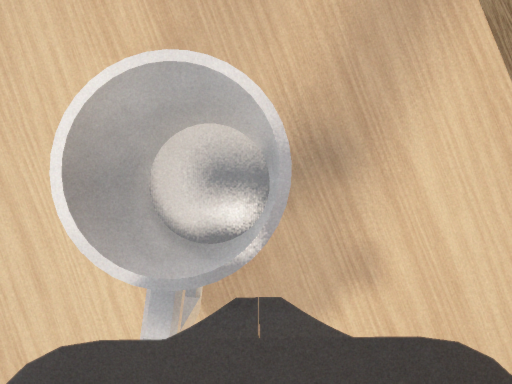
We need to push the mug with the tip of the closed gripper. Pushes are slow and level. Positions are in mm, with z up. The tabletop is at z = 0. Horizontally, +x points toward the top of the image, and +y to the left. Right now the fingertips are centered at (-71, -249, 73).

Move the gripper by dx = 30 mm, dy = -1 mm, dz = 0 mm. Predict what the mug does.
It slides, and turns counterclockwise by about 20° (seen from above).
